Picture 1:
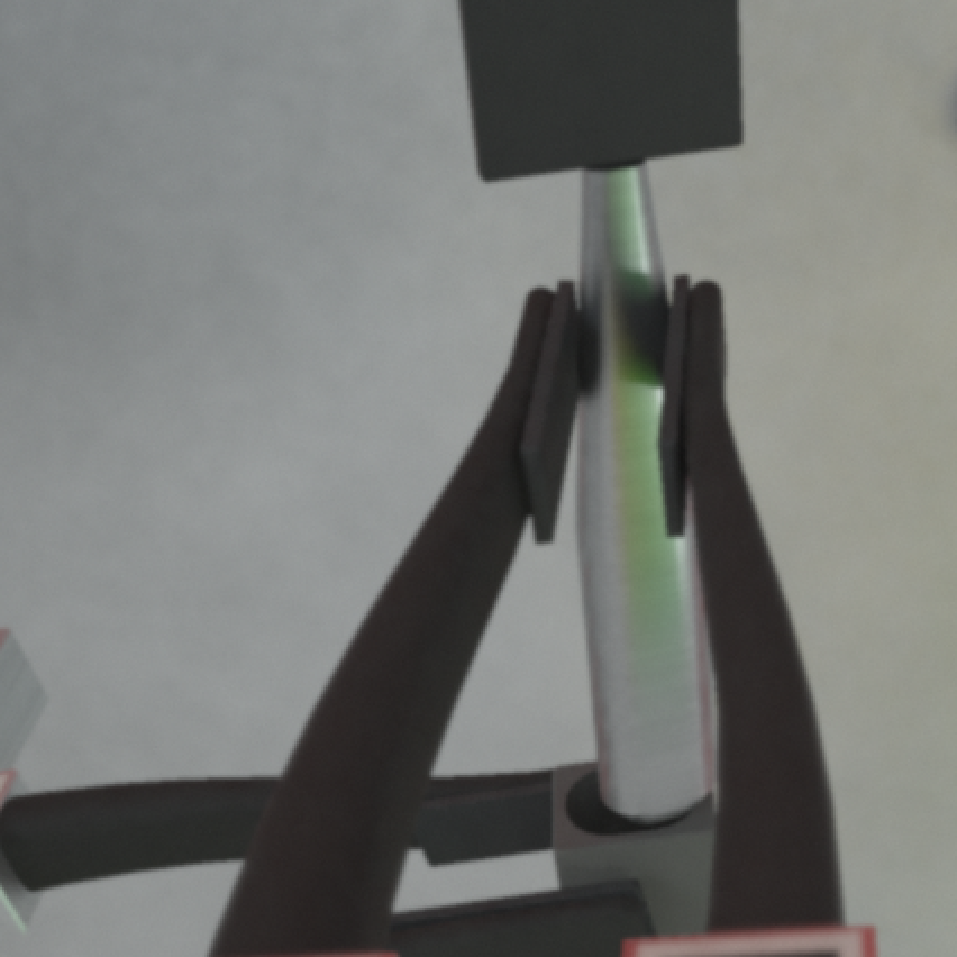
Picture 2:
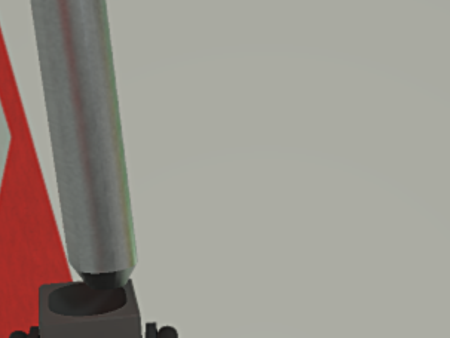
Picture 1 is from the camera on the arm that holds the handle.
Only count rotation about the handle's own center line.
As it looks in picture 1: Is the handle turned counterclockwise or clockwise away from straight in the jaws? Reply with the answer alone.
Counterclockwise

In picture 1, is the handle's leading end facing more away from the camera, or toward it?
Away
